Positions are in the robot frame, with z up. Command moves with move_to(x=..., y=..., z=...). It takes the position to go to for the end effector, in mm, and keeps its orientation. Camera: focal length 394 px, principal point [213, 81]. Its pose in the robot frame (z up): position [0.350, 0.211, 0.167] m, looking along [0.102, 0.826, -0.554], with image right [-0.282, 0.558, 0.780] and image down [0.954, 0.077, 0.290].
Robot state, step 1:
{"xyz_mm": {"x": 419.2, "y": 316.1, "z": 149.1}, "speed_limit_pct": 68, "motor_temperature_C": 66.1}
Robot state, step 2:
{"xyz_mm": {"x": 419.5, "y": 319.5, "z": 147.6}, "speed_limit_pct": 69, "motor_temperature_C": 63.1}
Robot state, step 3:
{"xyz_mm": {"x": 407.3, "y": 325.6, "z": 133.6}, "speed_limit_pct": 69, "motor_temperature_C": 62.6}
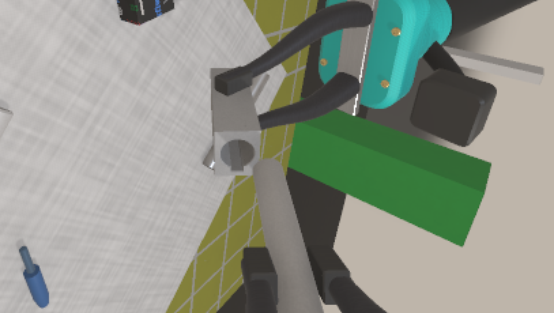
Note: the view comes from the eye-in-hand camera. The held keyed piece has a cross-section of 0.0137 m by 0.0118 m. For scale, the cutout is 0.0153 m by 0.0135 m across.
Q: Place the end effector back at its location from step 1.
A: move_to(x=419.2, y=316.1, z=149.1)
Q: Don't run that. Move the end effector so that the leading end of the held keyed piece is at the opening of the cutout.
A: move_to(x=405.3, y=320.8, z=121.5)
